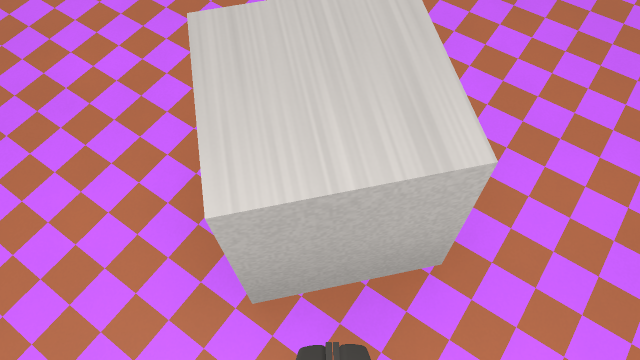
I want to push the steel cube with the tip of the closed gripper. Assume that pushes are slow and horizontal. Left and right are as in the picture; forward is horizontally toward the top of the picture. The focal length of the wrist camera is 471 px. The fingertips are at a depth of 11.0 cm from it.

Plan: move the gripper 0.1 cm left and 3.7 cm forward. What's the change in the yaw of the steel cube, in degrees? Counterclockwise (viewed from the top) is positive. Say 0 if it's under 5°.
0

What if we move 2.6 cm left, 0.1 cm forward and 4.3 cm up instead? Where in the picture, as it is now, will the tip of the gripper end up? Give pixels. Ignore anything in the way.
[163, 302]

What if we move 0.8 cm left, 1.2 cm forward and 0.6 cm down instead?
[301, 312]

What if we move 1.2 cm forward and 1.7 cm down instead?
[332, 323]

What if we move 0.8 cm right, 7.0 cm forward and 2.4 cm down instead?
[354, 160]
